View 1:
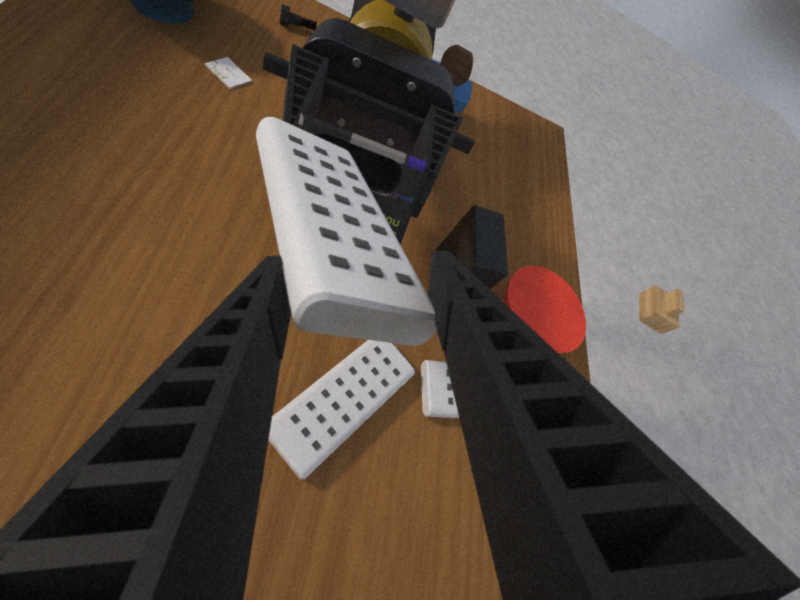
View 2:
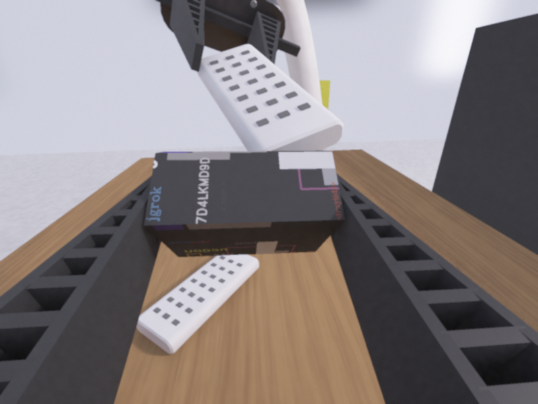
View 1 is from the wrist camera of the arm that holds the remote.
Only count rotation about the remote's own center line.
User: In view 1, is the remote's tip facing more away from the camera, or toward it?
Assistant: away

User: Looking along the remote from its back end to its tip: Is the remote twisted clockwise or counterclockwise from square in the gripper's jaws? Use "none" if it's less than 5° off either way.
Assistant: clockwise

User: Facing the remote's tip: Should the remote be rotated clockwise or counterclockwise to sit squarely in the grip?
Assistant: clockwise
